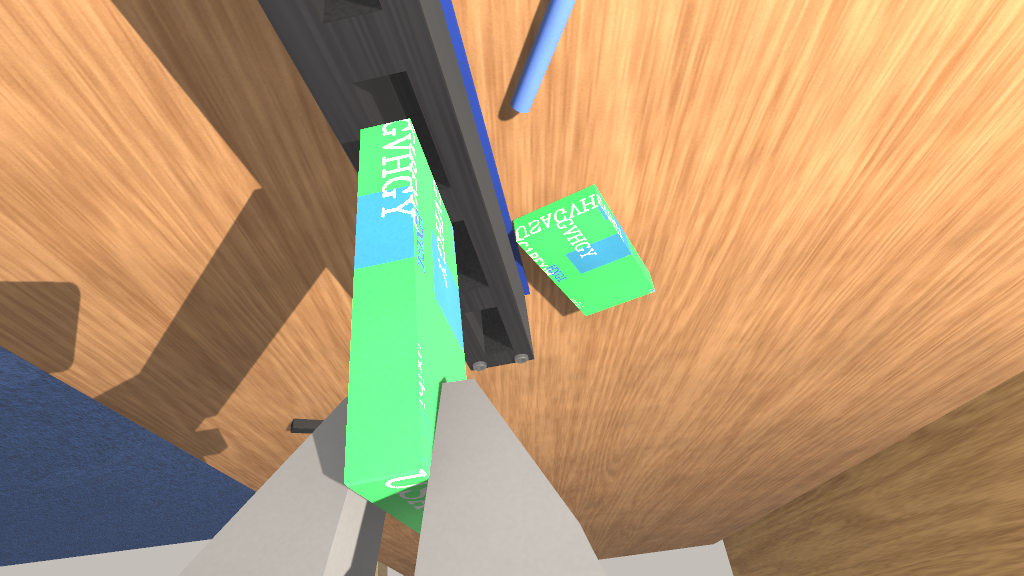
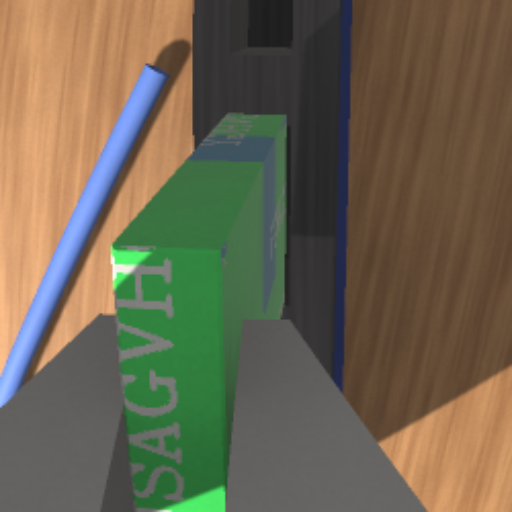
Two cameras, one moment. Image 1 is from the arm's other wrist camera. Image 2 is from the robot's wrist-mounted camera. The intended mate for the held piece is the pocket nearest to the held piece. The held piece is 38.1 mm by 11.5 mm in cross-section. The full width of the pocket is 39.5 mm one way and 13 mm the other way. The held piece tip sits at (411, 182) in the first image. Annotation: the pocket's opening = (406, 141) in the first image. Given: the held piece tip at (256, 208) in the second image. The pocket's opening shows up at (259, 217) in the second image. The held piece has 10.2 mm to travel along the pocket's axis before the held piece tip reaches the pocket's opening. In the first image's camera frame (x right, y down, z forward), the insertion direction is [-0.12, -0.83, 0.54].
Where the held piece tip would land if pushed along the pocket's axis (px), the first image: (411, 154)
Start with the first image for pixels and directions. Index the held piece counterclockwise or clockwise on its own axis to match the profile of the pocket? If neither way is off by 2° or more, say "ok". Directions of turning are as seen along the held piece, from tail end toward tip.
ok
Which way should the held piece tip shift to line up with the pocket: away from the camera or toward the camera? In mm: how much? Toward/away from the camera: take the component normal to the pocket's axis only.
Toward, 4 mm
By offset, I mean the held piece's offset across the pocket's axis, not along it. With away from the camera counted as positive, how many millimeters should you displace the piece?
-4 mm
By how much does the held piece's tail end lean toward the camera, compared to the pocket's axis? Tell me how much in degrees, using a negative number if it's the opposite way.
3
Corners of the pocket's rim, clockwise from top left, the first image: (351, 83), (406, 70), (451, 188), (407, 197)
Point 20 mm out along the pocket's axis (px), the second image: (249, 243)
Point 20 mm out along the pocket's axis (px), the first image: (408, 199)
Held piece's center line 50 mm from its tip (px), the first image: (417, 355)
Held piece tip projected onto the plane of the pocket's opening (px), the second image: (261, 197)
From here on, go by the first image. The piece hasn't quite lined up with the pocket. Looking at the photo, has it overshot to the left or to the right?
It has overshot to the right.
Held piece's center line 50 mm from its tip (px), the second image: (216, 306)
